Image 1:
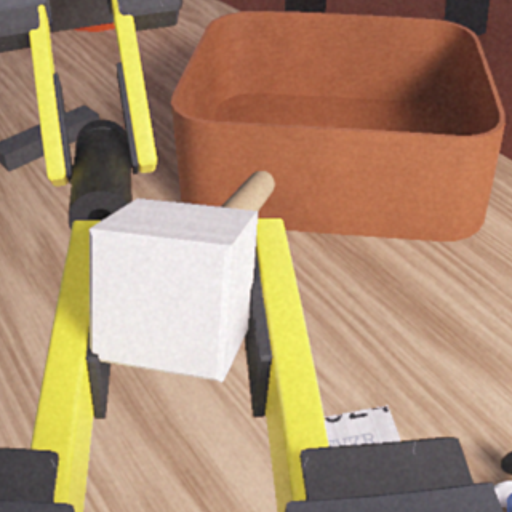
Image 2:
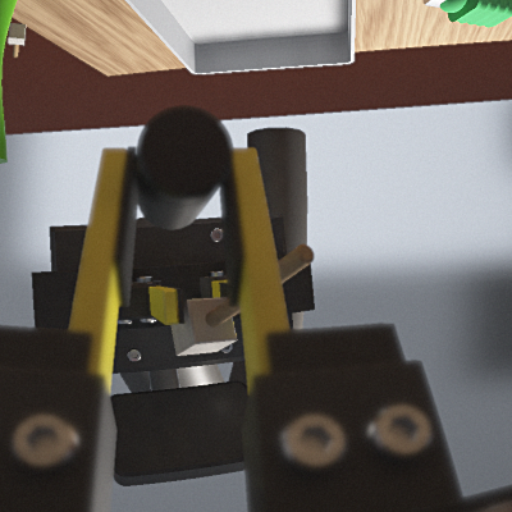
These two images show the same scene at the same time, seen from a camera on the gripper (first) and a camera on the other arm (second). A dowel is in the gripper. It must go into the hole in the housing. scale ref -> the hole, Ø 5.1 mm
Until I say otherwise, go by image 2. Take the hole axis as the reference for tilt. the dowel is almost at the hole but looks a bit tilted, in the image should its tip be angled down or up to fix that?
its tip should be angled down.
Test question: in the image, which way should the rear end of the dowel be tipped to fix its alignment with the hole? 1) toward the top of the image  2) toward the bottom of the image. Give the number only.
1
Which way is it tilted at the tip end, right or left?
right
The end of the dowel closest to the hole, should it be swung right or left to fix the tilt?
It should be swung left.
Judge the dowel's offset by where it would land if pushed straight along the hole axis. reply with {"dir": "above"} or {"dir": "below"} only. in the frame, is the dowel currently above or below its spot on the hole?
{"dir": "below"}
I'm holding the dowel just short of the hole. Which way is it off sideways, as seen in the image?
Right.
